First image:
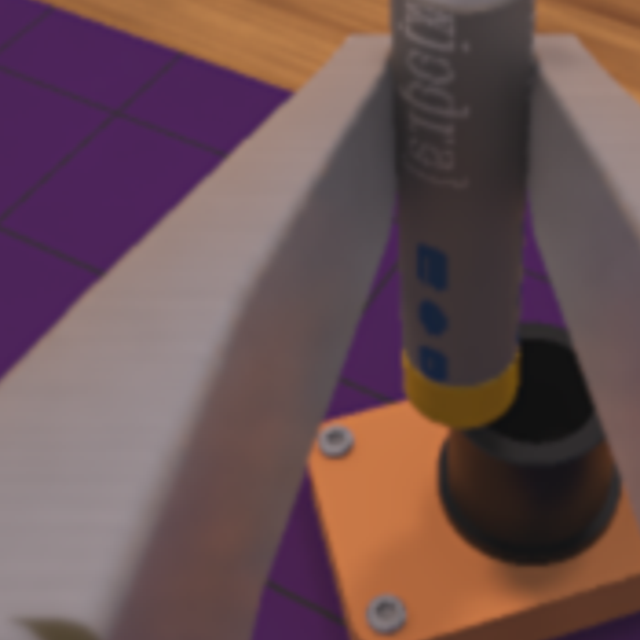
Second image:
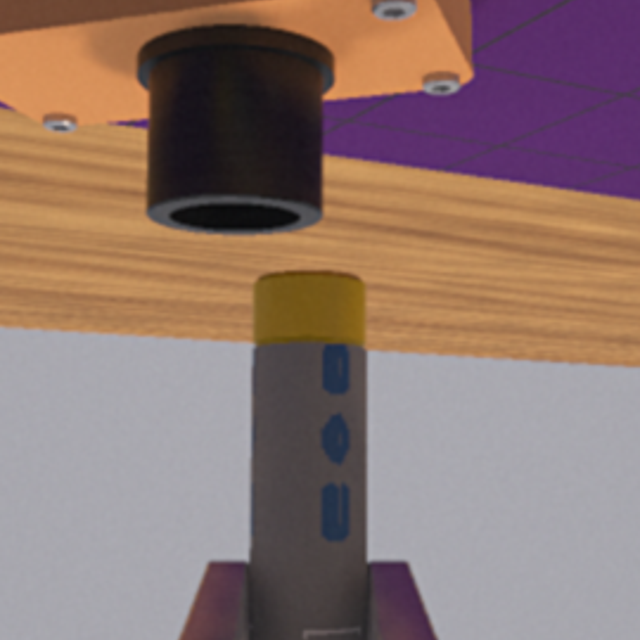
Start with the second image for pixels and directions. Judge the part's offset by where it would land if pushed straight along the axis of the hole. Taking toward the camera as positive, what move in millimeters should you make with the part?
-8 mm
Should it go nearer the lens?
No
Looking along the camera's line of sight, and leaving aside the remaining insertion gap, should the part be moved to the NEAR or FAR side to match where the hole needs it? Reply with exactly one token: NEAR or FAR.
FAR
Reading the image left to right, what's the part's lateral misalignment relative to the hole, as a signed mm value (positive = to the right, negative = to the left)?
+12 mm
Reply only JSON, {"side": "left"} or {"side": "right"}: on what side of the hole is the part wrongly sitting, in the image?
{"side": "right"}
